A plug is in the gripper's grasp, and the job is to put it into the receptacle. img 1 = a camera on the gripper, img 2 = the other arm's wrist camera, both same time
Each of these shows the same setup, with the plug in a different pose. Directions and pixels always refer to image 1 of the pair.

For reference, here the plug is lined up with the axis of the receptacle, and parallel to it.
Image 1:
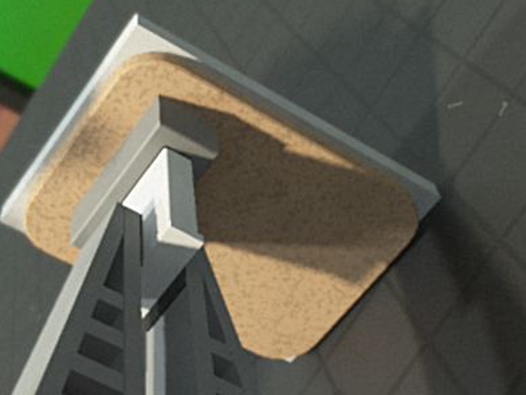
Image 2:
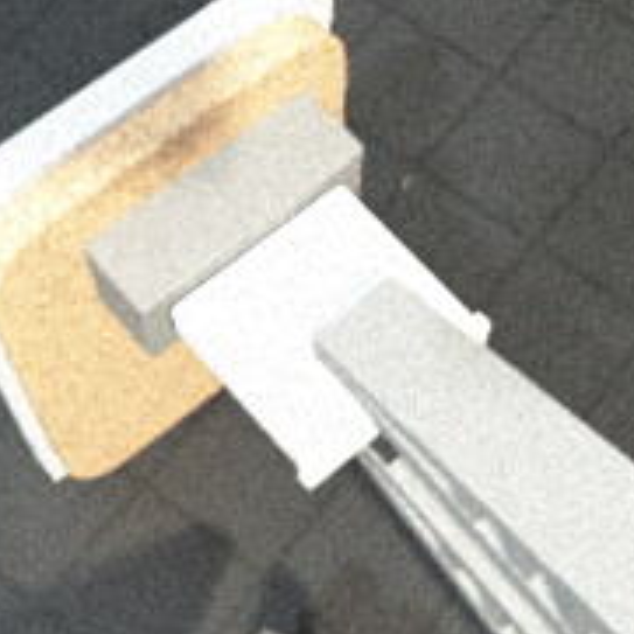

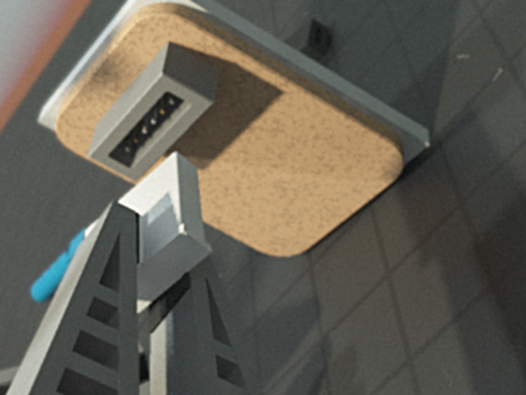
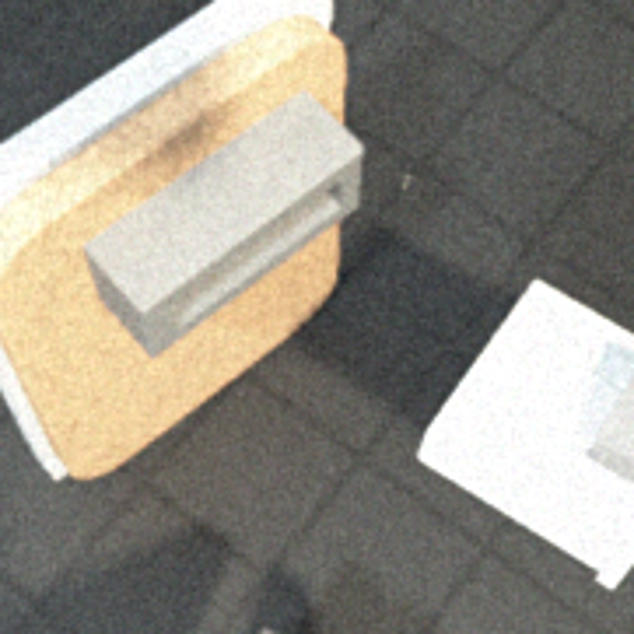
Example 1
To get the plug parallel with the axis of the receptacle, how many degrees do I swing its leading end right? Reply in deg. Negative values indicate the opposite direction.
7
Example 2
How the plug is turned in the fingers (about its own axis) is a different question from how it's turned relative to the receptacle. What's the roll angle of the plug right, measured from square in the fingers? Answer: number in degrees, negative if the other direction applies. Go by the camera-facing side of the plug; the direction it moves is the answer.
11
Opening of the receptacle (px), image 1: (148, 131)
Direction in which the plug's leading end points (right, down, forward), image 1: [-0.03, -0.43, 0.90]

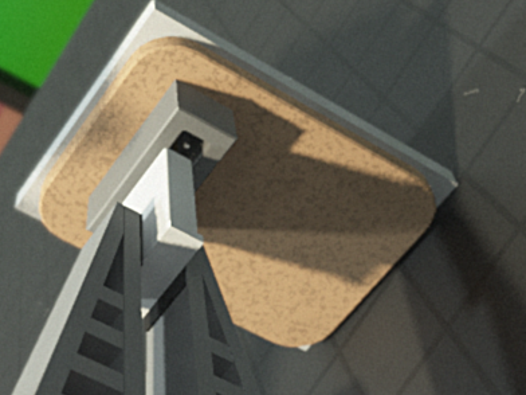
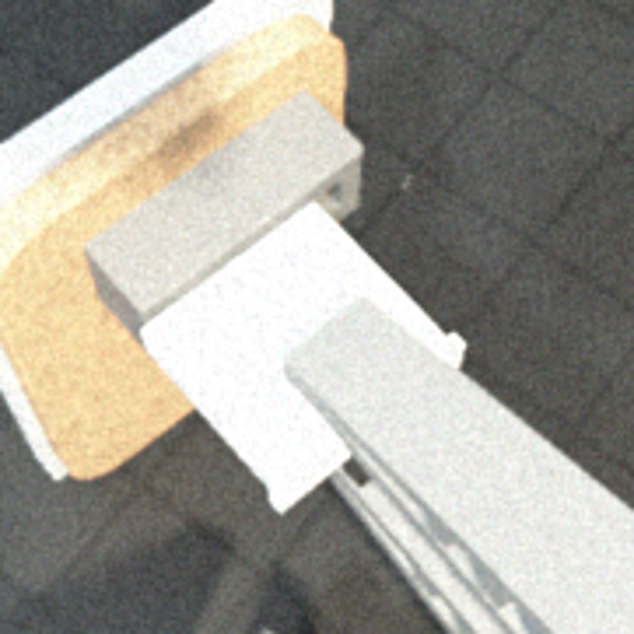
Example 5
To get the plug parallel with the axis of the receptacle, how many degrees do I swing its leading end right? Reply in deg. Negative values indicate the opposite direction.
0
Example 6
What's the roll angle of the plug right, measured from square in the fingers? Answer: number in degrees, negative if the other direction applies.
0
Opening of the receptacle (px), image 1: (160, 186)
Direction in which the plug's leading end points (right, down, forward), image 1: [-0.03, -0.43, 0.90]

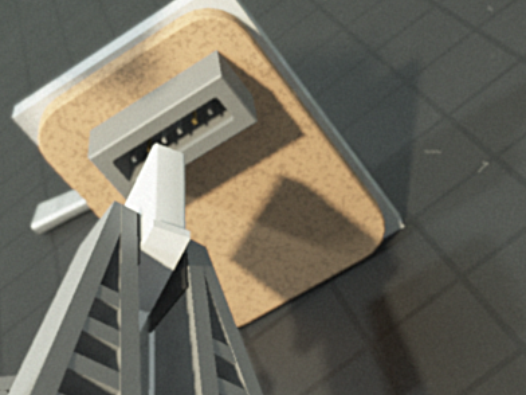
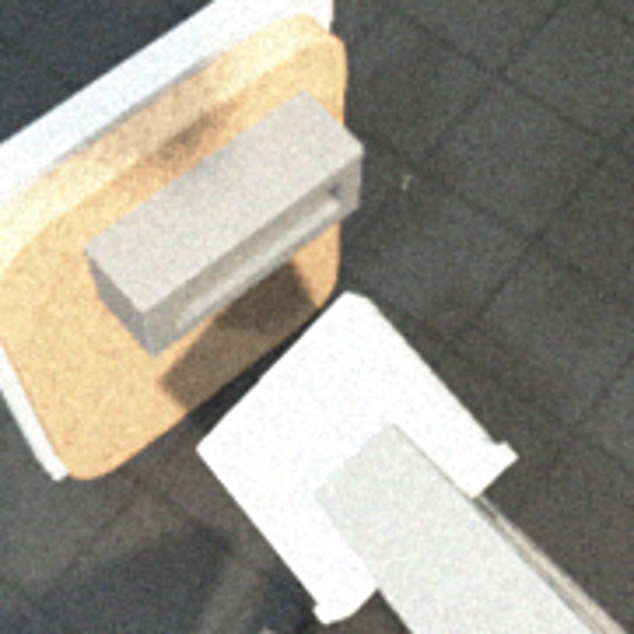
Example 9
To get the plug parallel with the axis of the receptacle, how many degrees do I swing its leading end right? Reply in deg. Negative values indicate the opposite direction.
-2
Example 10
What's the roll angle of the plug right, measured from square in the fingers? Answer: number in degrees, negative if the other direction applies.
-11
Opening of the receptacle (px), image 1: (172, 140)
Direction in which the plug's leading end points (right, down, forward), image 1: [0.00, -0.45, 0.89]

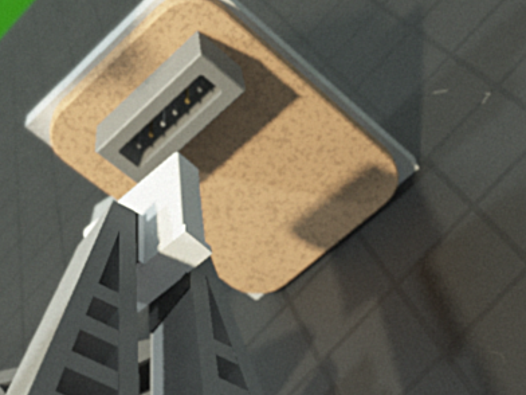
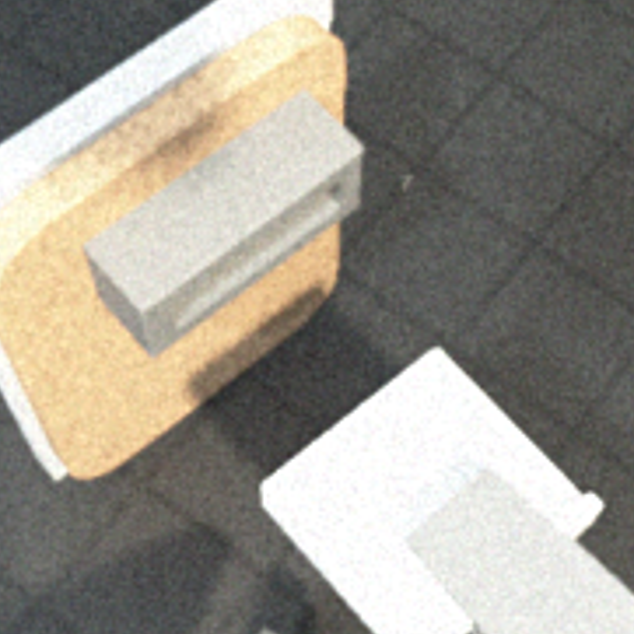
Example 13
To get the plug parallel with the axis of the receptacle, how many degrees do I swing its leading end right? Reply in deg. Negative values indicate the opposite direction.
0
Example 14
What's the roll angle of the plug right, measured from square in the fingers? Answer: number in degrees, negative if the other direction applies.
12
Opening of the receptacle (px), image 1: (169, 122)
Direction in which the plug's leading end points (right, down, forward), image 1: [-0.03, -0.43, 0.90]
